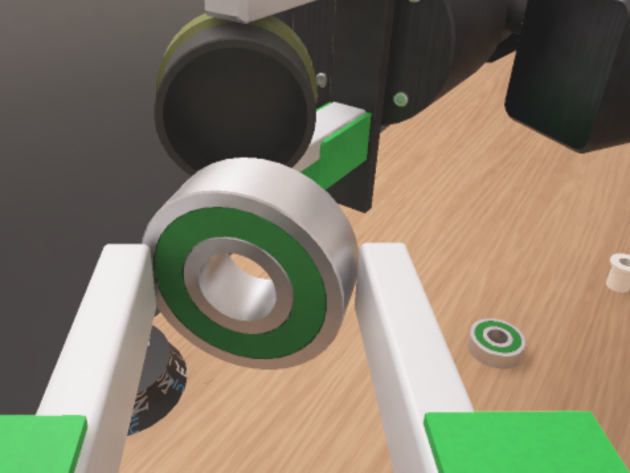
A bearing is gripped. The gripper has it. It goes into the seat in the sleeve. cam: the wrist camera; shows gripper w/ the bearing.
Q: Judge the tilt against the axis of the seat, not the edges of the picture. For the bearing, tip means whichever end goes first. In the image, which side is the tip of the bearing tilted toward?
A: Right
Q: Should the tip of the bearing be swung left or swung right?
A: It should be swung left.
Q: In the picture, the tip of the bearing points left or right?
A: right
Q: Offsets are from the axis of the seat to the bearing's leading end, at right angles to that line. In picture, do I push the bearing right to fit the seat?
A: No
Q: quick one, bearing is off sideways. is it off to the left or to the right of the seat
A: to the right
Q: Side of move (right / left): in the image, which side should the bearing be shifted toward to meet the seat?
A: Left
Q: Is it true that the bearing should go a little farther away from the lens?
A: No
